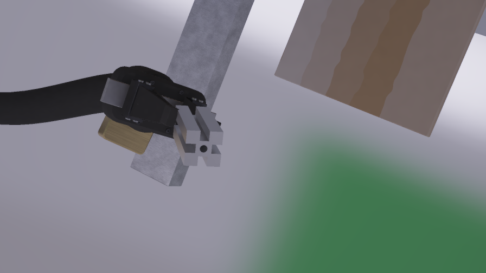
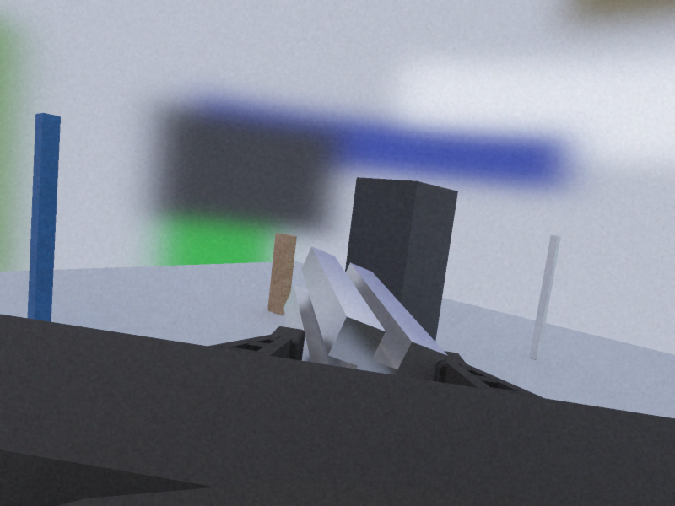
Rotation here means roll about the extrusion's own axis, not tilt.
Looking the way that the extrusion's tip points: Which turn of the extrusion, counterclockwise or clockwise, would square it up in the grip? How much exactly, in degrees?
Counterclockwise, 18°
